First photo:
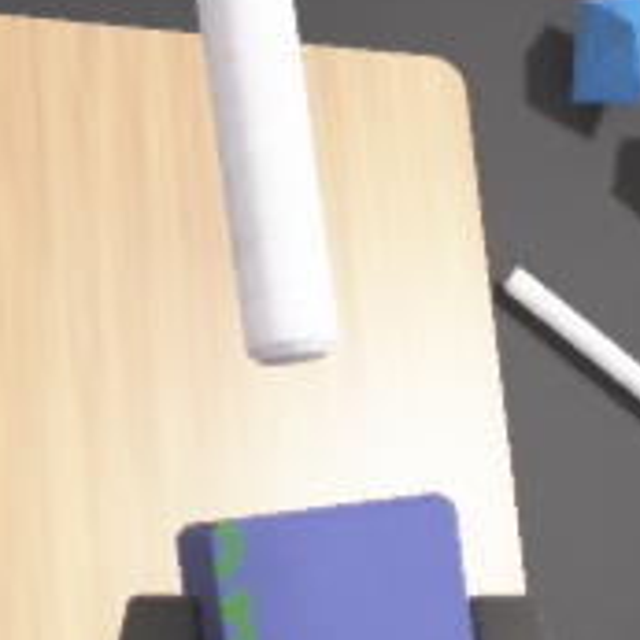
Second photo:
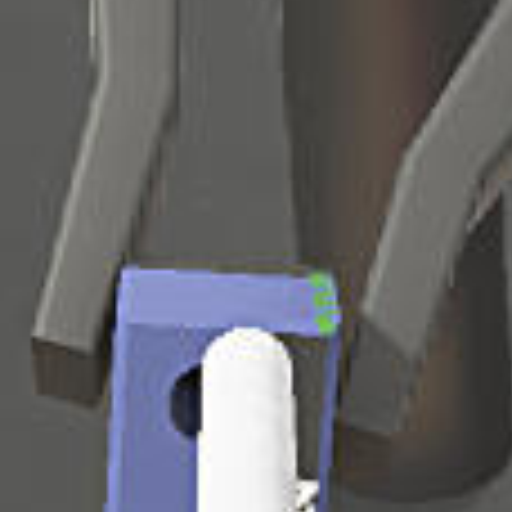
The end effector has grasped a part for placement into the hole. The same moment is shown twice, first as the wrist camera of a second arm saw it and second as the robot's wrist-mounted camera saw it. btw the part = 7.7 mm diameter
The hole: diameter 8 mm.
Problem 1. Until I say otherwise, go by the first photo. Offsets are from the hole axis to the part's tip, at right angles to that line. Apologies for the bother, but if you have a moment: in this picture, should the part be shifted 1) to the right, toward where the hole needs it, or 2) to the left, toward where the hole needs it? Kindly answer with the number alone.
1
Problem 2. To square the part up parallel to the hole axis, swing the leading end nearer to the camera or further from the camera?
Further
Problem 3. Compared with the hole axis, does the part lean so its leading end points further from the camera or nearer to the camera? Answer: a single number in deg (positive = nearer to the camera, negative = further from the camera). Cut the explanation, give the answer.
4
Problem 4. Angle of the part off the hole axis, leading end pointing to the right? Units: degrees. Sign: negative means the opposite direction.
0
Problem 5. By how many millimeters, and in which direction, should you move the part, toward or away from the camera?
8.0 mm away from the camera
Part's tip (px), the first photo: (293,359)
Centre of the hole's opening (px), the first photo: (325,505)
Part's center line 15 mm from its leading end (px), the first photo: (268,176)
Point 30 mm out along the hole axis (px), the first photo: (280,156)
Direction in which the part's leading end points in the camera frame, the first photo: [0.14, 0.99, 0.02]
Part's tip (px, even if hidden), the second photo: (247,366)
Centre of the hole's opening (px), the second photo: (210,404)
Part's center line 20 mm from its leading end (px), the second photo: (248,455)
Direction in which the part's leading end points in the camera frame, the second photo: [0.01, -0.35, 0.94]
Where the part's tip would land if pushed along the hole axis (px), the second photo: (245,328)
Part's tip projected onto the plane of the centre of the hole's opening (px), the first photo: (313,507)
